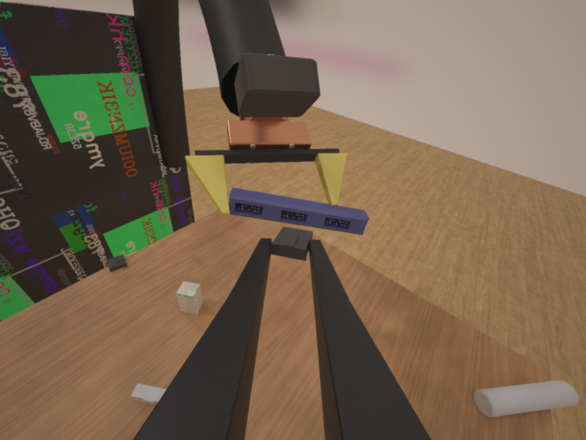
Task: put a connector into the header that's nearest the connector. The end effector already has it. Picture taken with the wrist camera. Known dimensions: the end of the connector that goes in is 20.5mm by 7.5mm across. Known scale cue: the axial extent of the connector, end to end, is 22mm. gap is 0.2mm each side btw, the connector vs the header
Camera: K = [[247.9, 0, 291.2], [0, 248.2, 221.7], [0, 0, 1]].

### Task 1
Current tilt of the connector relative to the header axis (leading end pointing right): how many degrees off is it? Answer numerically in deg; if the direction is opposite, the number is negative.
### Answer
18.2
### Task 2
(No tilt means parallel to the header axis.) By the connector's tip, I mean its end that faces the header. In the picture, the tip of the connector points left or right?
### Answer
right
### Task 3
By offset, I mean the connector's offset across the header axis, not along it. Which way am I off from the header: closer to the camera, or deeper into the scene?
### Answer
Closer to the camera.
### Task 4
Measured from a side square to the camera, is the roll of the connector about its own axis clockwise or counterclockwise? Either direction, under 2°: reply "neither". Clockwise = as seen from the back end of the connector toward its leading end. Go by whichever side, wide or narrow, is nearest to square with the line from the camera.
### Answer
Counterclockwise
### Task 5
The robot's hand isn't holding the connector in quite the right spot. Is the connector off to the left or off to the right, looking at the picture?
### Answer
It's off to the right.
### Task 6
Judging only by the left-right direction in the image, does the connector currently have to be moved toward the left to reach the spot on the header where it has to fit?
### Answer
Yes
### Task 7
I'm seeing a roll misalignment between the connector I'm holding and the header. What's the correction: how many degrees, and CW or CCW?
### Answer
10.4° CW
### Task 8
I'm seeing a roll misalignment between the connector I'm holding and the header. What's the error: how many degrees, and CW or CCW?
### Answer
10.4° CCW
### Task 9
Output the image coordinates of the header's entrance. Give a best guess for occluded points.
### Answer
(293, 216)
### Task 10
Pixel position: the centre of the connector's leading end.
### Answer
(297, 233)
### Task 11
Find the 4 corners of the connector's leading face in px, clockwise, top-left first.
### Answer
(283, 226), (313, 231), (312, 240), (283, 235)
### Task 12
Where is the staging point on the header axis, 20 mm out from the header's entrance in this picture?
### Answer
(295, 230)
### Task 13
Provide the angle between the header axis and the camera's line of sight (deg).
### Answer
28.8°
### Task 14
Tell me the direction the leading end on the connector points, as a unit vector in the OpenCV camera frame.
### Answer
[0.28, -0.46, 0.84]
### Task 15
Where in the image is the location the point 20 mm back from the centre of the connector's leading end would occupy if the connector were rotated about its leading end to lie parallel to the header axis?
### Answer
(299, 251)
